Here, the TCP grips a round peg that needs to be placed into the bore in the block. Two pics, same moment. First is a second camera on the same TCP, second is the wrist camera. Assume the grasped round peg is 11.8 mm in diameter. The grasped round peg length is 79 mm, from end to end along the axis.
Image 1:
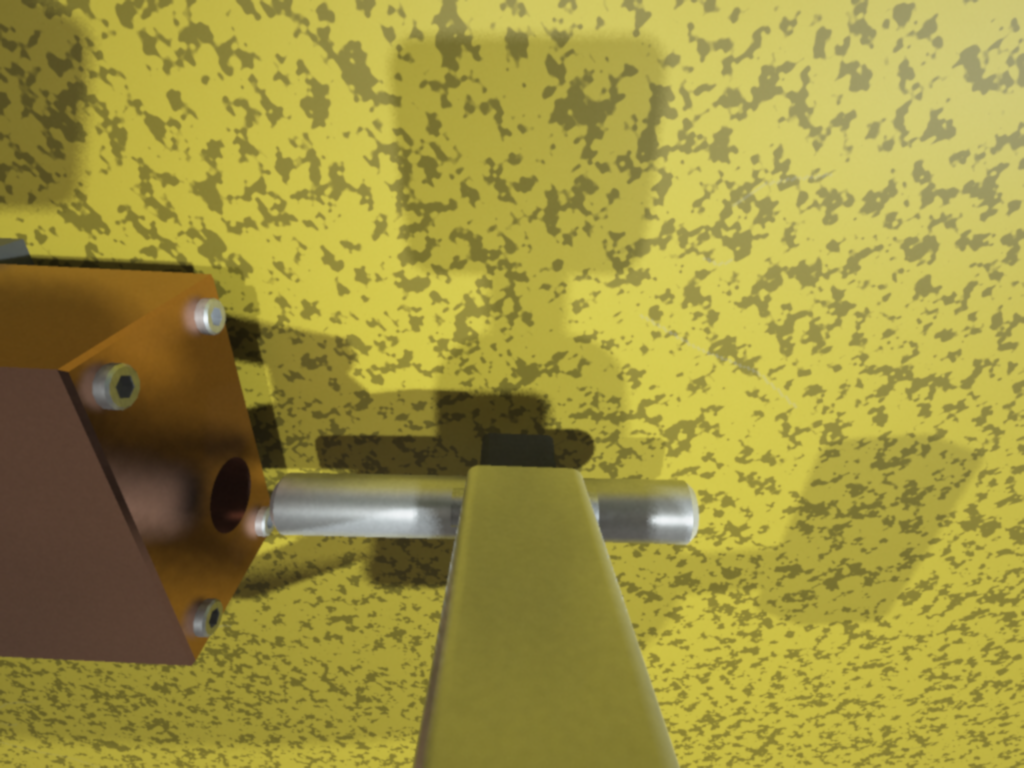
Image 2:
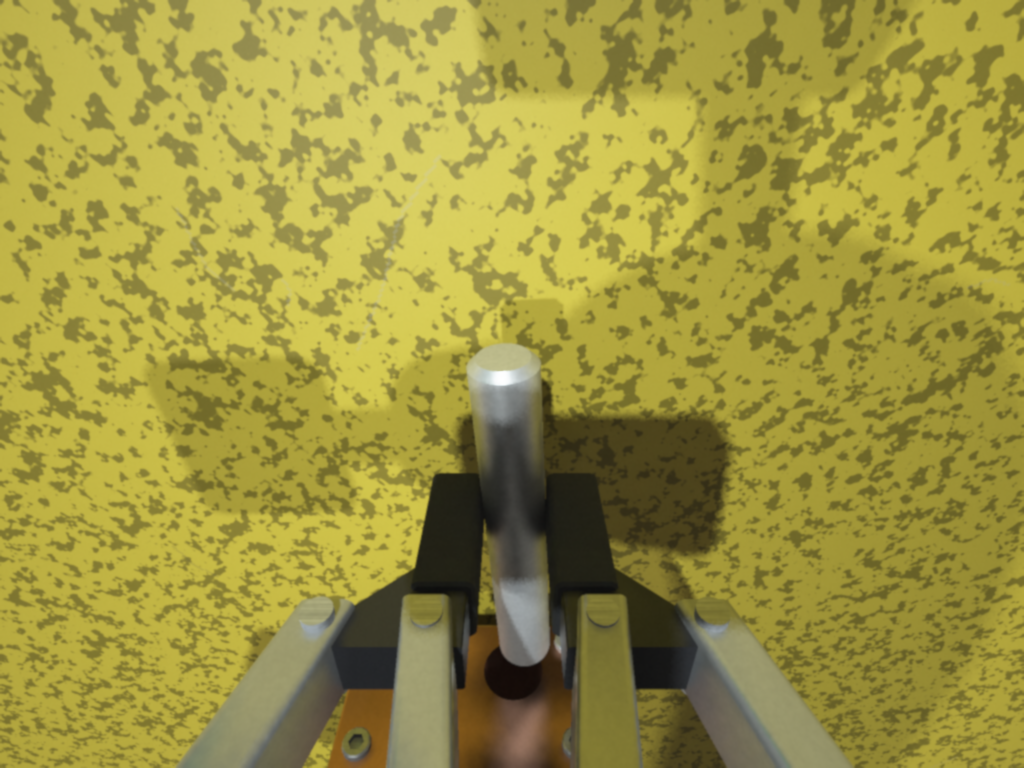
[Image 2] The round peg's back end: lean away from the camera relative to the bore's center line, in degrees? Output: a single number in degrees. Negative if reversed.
-1.1
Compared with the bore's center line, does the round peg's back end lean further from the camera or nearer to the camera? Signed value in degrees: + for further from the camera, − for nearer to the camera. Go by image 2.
-1.1
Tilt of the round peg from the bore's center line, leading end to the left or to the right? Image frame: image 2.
right
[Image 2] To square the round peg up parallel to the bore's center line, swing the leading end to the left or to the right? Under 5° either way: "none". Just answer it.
none
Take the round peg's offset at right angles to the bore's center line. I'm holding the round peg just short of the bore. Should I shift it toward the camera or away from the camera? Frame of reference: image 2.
I should shift it toward the camera.
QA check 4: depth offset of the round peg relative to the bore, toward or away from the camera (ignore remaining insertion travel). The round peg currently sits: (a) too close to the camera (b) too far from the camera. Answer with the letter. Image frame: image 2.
b
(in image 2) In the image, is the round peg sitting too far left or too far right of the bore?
Right
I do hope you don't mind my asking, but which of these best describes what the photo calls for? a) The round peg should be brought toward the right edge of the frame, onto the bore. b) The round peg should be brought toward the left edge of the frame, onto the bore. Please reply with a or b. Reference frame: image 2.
b
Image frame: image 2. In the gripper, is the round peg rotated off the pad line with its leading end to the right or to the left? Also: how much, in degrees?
3.1° right
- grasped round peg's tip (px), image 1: (281, 503)
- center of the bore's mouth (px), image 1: (231, 494)
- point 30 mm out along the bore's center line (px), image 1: (389, 502)
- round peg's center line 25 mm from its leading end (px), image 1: (407, 505)
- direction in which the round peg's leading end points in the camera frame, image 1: [-1.00, -0.01, 0.04]
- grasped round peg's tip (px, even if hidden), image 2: (524, 644)
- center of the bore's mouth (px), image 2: (513, 669)
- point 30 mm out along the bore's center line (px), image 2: (513, 590)
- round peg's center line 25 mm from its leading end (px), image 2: (519, 577)
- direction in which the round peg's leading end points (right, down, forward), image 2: [0.05, 0.84, 0.54]
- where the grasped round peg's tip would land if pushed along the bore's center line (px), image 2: (524, 664)
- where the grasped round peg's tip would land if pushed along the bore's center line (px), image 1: (238, 501)
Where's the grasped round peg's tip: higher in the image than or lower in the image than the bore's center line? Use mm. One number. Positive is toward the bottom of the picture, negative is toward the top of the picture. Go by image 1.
1.1
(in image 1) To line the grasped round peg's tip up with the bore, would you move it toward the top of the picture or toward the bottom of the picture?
up
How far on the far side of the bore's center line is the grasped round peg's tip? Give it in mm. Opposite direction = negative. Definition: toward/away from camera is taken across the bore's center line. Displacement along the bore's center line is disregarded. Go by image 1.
2.9
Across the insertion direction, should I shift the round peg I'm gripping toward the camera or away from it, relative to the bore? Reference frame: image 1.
I should shift it toward the camera.
